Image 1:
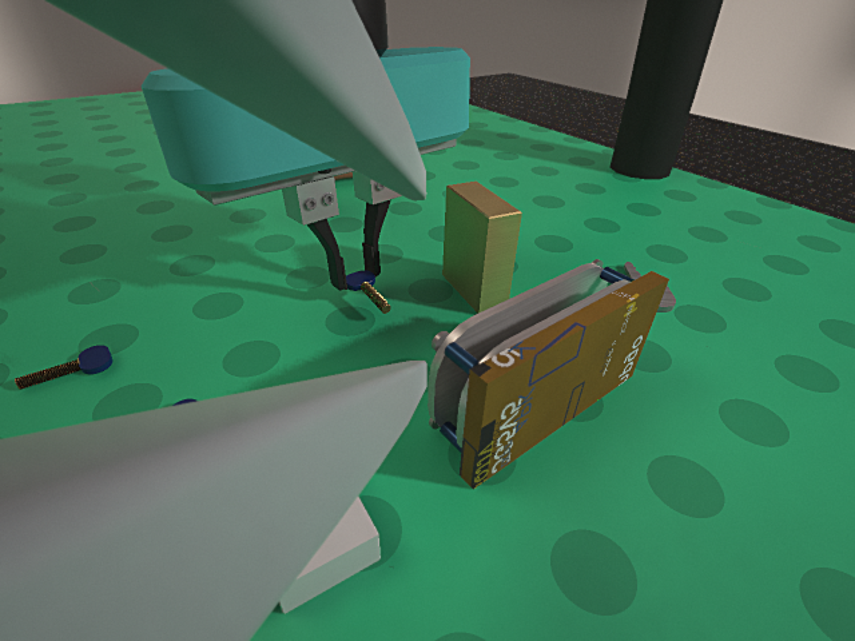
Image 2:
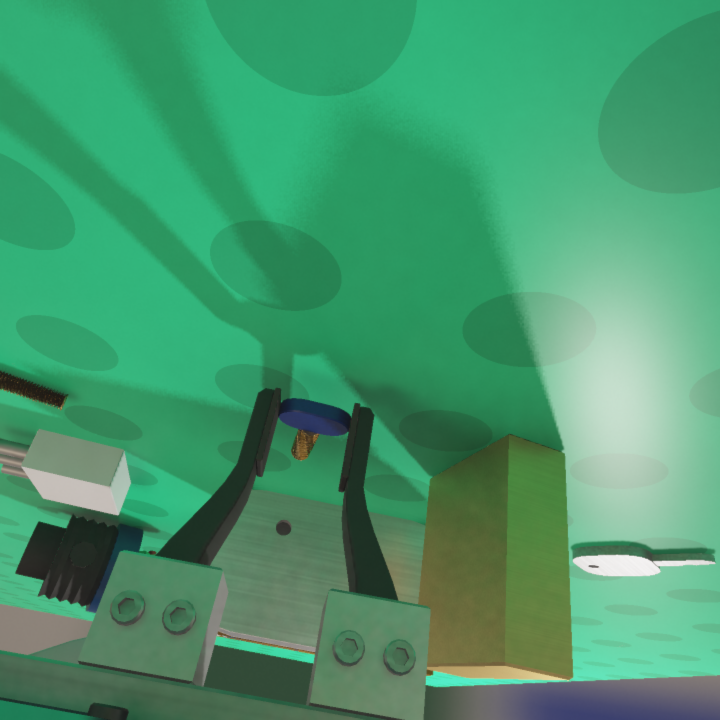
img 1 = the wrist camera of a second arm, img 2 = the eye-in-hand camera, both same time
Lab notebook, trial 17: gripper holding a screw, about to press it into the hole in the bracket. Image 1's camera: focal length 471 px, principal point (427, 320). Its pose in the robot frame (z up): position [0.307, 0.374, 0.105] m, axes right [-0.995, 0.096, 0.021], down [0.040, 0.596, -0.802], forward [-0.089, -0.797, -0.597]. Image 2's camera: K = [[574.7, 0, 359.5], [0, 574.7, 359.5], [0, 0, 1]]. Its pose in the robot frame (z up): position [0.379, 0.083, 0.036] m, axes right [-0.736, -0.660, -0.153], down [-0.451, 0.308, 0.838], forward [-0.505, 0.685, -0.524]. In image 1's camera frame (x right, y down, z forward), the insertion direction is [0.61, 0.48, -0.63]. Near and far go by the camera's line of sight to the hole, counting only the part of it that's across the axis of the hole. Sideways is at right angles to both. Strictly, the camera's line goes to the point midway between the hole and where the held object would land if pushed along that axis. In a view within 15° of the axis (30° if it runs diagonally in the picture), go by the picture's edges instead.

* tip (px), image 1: (386, 309)
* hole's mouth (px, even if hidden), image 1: (483, 384)
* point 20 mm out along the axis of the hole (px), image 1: (448, 355)
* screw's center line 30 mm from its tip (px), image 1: (355, 275)
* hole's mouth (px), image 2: (283, 527)
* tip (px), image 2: (300, 451)
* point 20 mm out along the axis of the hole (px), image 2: (287, 511)
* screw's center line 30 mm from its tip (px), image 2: (317, 411)
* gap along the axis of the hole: 63.6 mm
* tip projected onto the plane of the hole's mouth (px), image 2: (286, 518)
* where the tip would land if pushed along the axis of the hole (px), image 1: (483, 390)

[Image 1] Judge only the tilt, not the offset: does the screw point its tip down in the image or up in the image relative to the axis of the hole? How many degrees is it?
down, 5.4°

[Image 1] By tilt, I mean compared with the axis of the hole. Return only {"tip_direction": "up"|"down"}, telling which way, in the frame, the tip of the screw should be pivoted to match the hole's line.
{"tip_direction": "up"}

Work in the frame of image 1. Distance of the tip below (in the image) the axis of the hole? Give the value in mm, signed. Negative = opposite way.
1.9

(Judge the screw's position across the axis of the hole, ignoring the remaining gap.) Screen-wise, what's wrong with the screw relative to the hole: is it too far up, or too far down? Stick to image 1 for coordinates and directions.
It's too far down on the screen.

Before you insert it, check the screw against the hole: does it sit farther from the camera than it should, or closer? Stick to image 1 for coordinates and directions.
Farther

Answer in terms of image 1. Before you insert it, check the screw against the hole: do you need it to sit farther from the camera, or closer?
Closer

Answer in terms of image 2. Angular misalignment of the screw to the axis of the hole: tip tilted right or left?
left
